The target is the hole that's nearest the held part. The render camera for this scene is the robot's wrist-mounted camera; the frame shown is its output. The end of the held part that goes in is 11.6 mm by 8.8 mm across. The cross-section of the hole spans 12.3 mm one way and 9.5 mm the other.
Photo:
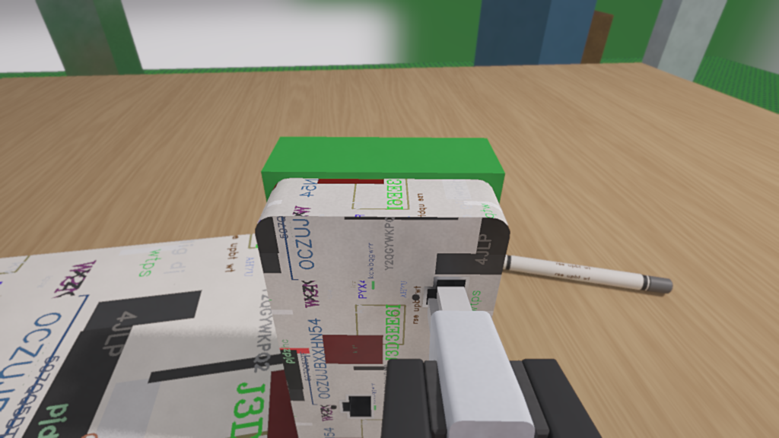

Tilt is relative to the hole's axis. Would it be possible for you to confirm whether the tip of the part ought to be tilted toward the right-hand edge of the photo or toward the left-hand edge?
It ought to be tilted toward the right-hand edge.
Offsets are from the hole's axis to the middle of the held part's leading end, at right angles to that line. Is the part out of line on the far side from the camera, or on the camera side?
On the far side from the camera, 0.7 mm.
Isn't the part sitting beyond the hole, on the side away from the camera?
Yes
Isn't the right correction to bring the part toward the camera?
Yes
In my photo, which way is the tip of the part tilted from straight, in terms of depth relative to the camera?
Away from the camera
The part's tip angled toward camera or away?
away
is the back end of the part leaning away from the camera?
no
